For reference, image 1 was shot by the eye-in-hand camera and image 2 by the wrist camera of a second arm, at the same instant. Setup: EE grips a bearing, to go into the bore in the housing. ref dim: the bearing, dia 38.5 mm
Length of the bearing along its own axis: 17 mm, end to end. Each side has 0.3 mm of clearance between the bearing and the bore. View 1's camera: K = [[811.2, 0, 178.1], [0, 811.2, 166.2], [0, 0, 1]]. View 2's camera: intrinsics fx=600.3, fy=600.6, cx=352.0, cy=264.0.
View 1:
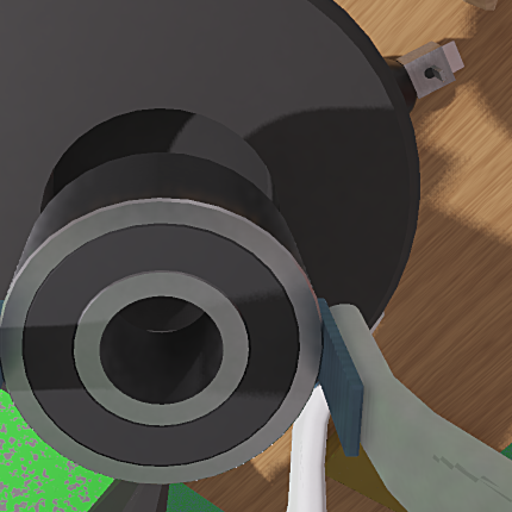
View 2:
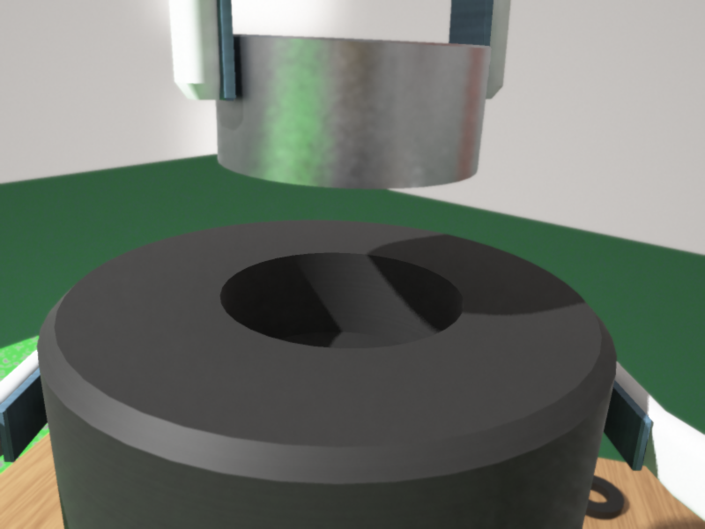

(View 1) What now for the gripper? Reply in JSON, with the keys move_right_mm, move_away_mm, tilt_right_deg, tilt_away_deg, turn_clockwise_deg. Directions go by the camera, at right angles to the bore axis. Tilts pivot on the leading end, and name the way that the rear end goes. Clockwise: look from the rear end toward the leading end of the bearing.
{"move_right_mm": -0.1, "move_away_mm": 0.0, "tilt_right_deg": 0, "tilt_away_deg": 0, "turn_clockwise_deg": 0}
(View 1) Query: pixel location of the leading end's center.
(161, 285)
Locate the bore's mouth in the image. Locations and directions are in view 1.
(160, 225)
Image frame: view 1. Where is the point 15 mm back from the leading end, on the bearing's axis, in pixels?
(161, 342)
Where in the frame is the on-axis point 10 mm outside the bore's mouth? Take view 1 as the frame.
(160, 250)
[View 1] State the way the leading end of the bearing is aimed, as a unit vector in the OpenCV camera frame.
[-0.02, -0.32, 0.95]
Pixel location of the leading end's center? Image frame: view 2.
(348, 160)
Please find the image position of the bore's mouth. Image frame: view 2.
(342, 291)
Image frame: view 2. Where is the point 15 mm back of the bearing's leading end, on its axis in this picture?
(352, 54)
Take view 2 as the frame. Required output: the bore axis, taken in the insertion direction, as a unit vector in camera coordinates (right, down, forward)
[-0.04, 0.94, 0.34]
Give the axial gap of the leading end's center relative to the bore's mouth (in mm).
21.4 mm
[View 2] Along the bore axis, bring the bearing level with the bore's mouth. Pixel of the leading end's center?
(343, 291)
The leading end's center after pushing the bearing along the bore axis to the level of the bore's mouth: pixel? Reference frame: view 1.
(161, 225)
